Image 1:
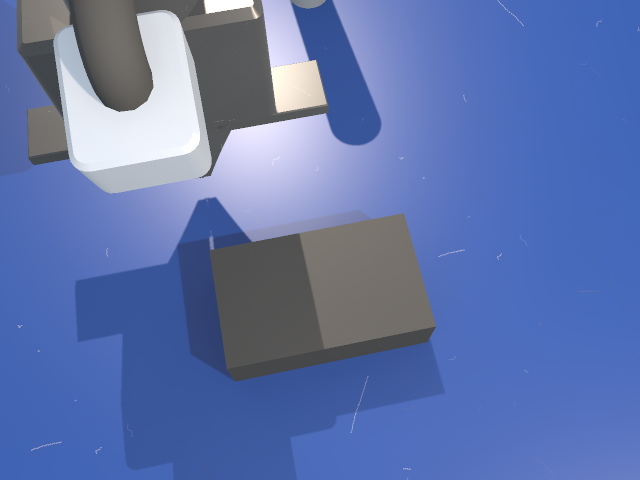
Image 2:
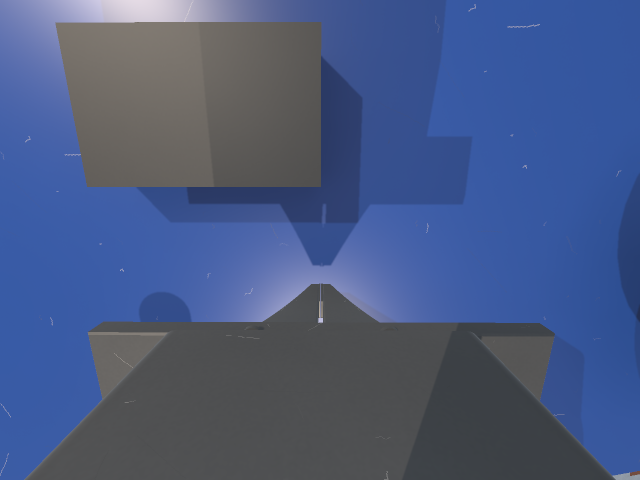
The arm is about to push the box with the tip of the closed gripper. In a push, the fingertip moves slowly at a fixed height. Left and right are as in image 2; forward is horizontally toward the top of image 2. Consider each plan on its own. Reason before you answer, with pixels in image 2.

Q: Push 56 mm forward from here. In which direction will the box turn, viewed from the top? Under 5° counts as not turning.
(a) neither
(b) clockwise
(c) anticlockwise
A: Center of mass: (210, 117)
Path: (320, 291) to (321, 157)
Looking along the push, its line passes 42 mm right of the center of mass.
Pushing on the right turns it counterclockwise.
Answer: c

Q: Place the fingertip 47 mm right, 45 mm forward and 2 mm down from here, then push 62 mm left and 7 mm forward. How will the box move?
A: Center of mass: (210, 117)
Path: (436, 187) to (285, 169)
Looking along the push, its line passes 16 mm left of the center of mass.
Pushing on the left turns it clockwise.
Answer: It slides, and turns clockwise by about 10° (seen from above).

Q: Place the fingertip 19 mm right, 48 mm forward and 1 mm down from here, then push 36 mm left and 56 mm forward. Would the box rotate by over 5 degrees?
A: Center of mass: (210, 117)
Path: (367, 179) to (271, 18)
Looking along the push, its line passes 38 mm right of the center of mass.
Pushing on the right turns it counterclockwise.
Answer: Yes.
